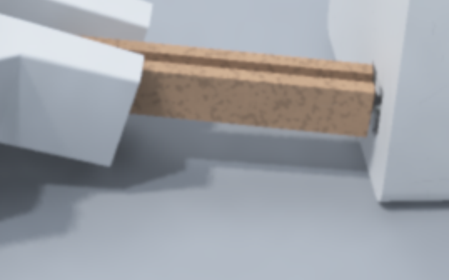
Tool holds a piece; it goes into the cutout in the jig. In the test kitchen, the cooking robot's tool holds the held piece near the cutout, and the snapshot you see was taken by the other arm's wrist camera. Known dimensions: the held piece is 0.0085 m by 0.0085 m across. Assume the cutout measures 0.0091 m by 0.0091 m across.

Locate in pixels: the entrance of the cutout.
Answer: (374, 101)
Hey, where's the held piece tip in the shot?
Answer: (370, 100)
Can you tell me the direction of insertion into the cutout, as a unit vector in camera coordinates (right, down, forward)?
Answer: [1.00, -0.01, 0.05]
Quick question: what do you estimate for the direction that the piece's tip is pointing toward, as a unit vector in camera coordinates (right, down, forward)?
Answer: [0.99, 0.10, -0.03]
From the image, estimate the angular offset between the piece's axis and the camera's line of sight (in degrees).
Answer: 83.6°
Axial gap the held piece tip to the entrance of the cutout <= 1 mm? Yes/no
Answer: yes
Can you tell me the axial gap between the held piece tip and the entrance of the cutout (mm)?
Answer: 0.9 mm
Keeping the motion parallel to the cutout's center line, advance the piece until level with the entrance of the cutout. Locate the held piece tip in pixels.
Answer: (375, 100)
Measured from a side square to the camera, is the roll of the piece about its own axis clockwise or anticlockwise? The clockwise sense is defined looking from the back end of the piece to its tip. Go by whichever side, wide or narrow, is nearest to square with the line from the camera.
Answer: clockwise
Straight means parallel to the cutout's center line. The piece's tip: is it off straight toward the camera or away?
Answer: Toward, by 5.1°.
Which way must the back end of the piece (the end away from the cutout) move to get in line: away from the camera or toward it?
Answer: Toward it
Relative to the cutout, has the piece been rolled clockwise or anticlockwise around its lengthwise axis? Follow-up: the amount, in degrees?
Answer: 0.0°
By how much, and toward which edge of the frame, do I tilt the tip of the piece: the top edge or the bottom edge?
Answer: 6.4° toward the top edge
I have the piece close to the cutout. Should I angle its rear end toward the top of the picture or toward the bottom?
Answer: Bottom
